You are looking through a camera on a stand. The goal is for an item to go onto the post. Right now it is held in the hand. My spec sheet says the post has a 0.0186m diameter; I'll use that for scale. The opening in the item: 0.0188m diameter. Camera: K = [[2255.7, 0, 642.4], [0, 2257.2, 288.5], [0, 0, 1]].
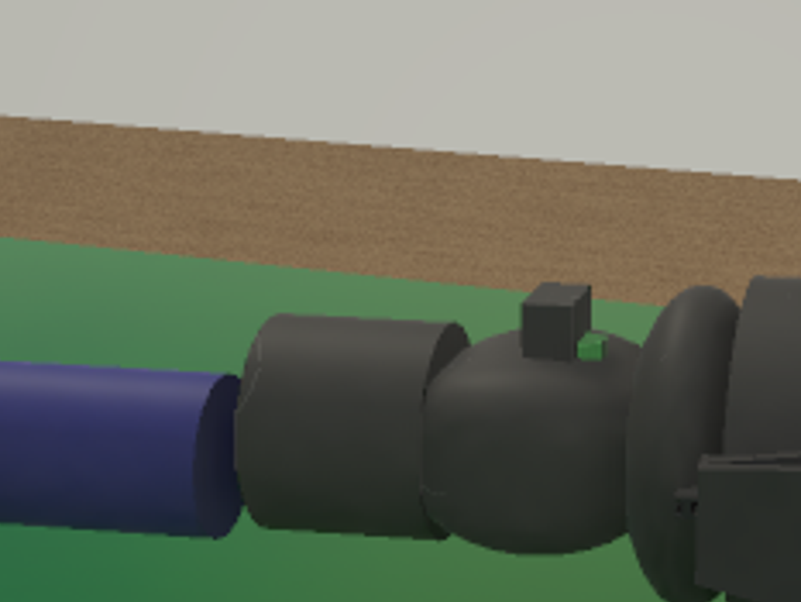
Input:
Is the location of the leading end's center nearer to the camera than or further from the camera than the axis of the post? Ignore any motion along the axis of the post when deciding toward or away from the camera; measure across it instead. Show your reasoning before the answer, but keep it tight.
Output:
Leading end at (272, 420), post at (224, 456)
Gap along the axis ≈ 4.1 mm
Pushed straight on, it lands at (238, 418)
Its miss has a component of 11.5 px further from the camera
Scale that way ≈ 3.17 px/mm
Offset = 11.5 / 3.17 = 3.6 mm
Final answer: Further
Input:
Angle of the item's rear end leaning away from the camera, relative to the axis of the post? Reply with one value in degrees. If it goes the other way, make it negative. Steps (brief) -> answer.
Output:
If it were straight, the item would be seen about 70° from end-on
It's seen about 70° from end-on
Its rear end leans 70 - 70 = 0°
Final answer: 0
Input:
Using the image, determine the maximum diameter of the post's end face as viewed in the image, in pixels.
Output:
166
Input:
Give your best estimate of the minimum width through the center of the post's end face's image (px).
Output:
60
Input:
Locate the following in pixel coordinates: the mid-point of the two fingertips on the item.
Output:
(710, 441)
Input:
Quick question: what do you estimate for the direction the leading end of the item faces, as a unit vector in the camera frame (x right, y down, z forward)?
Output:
[-0.98, -0.05, 0.18]
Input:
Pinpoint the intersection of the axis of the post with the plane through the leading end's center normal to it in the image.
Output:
(259, 458)
